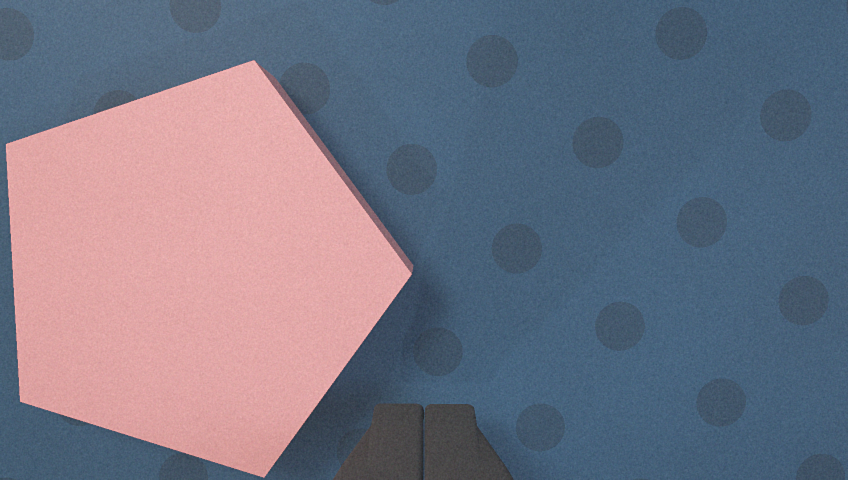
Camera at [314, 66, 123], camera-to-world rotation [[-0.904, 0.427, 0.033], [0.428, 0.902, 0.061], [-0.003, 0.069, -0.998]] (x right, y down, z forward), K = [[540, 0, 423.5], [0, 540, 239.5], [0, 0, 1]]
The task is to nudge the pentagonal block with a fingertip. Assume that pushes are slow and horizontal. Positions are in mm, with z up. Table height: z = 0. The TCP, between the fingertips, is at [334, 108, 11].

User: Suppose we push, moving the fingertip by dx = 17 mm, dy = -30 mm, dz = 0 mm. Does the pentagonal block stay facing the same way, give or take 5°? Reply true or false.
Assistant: true

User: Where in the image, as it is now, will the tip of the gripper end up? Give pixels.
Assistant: [288, 330]

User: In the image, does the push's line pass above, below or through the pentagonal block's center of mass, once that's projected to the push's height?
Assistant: Through it
